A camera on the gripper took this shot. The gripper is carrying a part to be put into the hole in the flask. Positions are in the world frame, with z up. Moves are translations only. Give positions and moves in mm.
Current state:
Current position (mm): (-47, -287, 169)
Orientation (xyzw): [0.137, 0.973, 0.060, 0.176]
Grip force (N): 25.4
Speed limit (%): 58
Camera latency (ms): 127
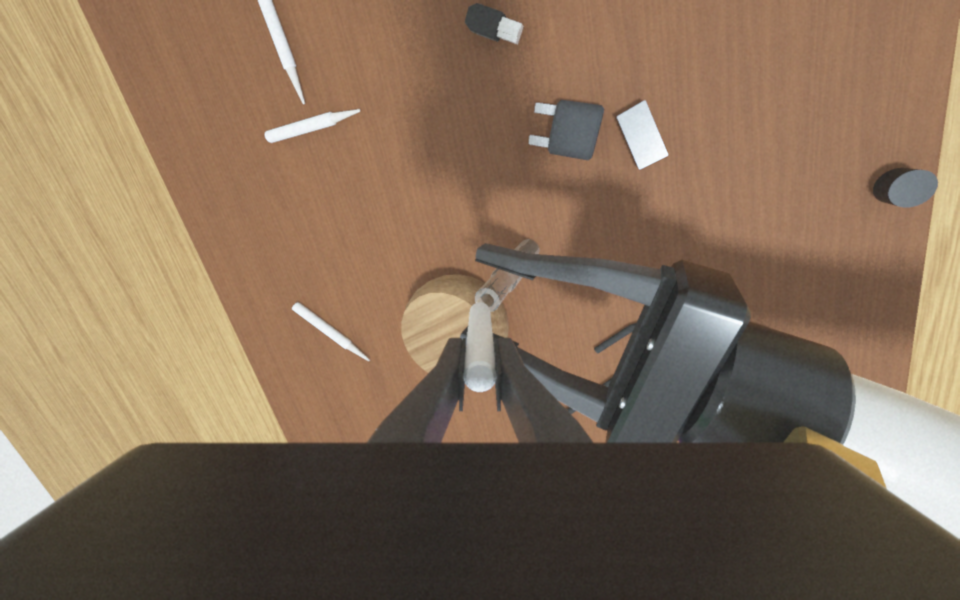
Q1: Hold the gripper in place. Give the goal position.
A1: (-47, -287, 169)

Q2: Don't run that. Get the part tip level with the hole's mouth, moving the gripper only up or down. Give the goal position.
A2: (-47, -287, 162)

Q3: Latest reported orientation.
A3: [0.137, 0.973, 0.060, 0.176]
